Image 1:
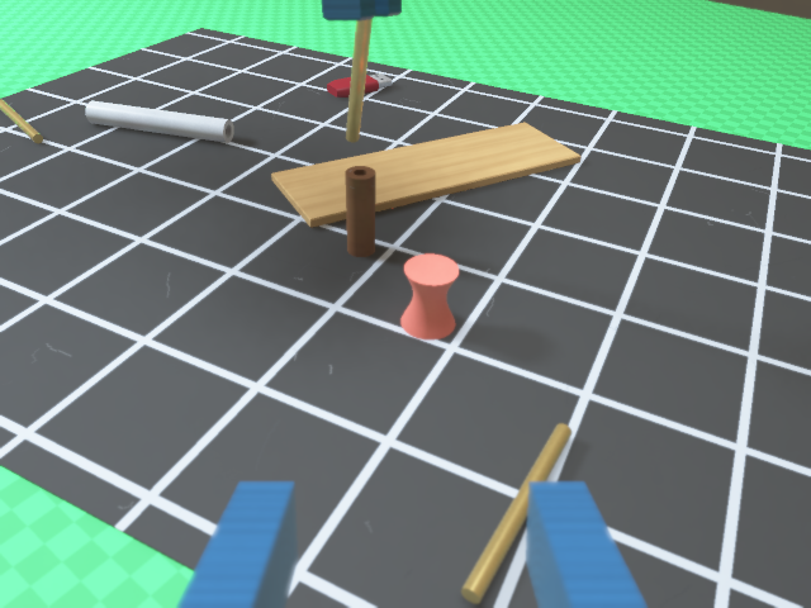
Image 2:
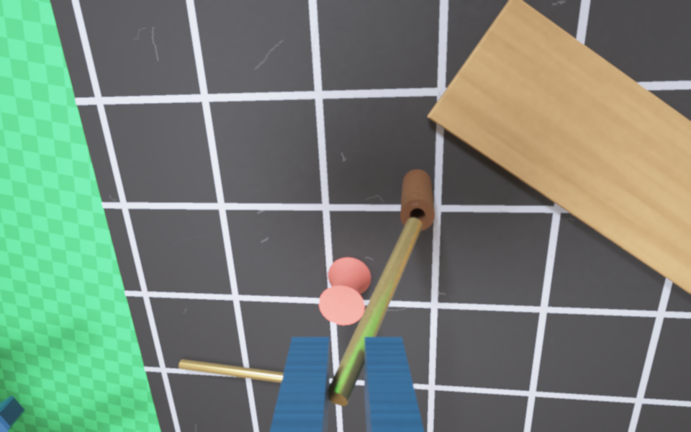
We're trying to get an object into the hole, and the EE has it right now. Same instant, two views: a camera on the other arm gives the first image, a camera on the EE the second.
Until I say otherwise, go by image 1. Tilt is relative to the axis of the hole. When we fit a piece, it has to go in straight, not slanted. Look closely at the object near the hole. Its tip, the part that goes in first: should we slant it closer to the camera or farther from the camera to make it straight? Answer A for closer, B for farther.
A

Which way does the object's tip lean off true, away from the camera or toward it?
Away

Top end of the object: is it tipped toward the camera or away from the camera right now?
toward

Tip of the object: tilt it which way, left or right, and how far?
5° to the right

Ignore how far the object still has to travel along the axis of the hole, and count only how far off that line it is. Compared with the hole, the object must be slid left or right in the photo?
Right

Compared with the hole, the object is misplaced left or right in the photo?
Left
